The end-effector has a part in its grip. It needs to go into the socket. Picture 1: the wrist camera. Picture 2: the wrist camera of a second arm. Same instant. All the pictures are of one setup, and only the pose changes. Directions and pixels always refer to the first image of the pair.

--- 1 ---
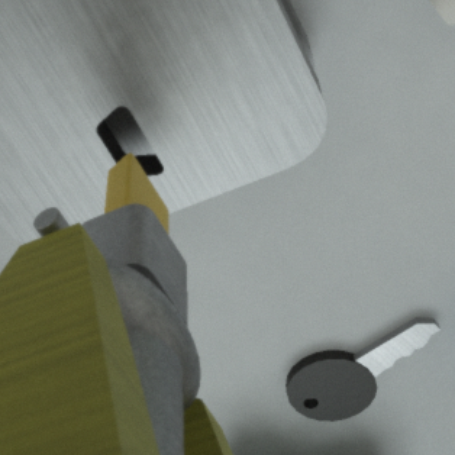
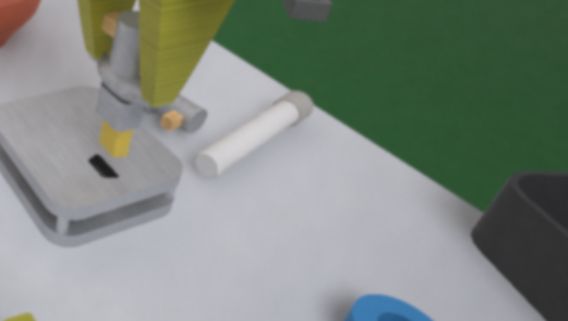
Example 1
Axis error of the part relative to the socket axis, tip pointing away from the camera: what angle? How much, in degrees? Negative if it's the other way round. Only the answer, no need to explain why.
-1
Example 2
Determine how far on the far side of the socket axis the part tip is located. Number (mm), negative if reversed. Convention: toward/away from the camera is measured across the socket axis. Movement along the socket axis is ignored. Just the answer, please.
0.6
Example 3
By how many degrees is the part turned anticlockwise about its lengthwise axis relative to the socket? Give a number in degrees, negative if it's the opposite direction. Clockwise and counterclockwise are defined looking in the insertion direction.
0
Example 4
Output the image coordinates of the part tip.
(136, 187)
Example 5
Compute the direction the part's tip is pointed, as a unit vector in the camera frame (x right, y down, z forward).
[0.00, -0.52, 0.86]

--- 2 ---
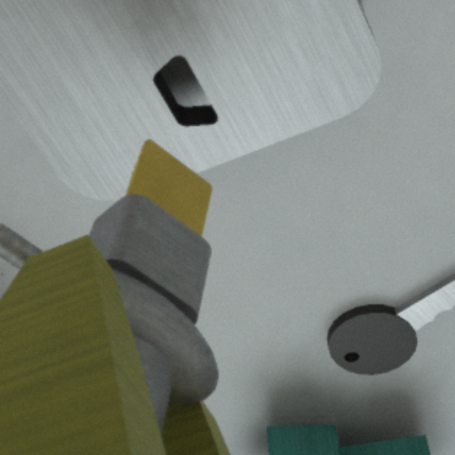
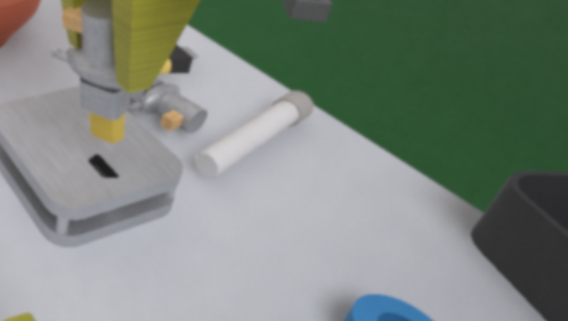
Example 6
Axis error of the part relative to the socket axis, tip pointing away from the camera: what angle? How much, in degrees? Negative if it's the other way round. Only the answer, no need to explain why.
-5
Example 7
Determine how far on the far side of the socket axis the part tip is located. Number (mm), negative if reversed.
2.9
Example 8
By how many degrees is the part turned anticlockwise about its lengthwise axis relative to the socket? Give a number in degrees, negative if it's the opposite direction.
24
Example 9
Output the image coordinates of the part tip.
(171, 170)
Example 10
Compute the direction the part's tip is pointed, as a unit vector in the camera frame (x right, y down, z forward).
[0.19, -0.58, 0.79]

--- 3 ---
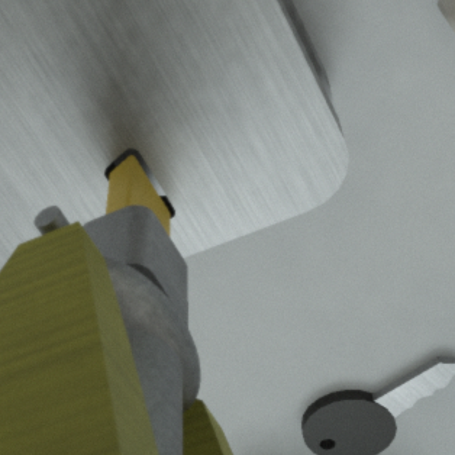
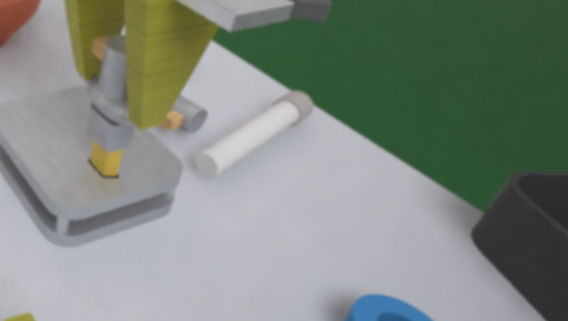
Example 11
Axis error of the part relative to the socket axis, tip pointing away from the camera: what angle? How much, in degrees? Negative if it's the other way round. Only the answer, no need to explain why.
0
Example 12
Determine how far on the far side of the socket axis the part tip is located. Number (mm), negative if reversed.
0.0
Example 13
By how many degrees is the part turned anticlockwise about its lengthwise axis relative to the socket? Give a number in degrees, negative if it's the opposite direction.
0
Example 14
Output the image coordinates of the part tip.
(137, 189)
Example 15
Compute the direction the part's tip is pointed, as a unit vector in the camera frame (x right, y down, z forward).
[0.01, -0.50, 0.86]

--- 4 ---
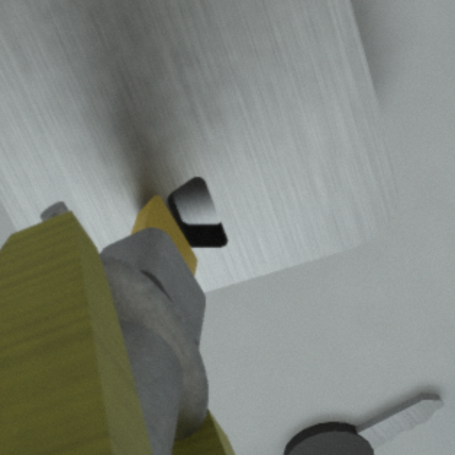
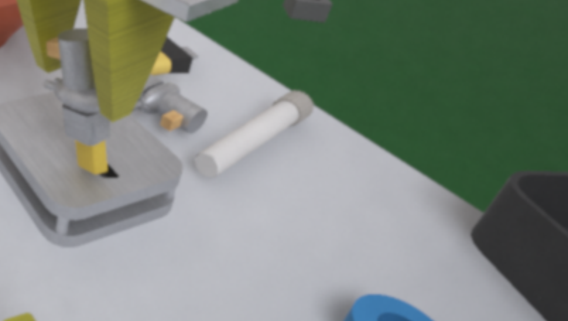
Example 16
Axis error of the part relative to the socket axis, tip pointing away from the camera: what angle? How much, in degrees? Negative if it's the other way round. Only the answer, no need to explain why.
12
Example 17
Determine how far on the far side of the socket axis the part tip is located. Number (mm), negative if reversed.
1.5
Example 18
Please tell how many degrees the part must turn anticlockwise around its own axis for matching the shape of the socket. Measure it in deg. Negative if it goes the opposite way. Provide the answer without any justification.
-11
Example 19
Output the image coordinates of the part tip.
(165, 233)
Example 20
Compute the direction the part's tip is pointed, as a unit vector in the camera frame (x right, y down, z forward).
[0.12, -0.31, 0.94]

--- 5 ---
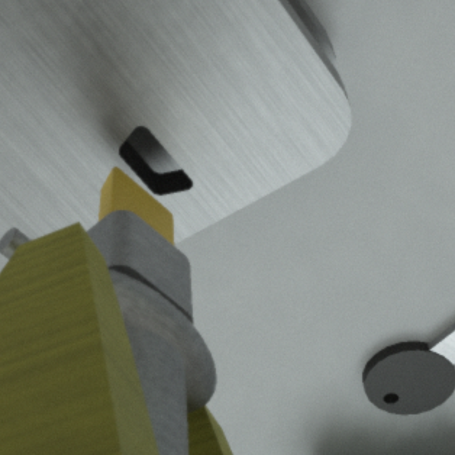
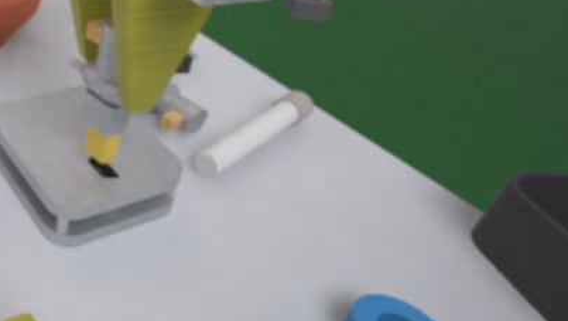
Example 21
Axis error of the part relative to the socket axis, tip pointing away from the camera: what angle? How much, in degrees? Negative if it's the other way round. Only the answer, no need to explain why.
3
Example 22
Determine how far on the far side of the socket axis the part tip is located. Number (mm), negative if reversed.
2.1
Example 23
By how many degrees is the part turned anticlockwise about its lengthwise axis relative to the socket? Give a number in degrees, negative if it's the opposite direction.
9
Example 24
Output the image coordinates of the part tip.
(133, 199)
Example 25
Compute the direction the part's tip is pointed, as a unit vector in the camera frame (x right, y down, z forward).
[-0.01, -0.46, 0.89]
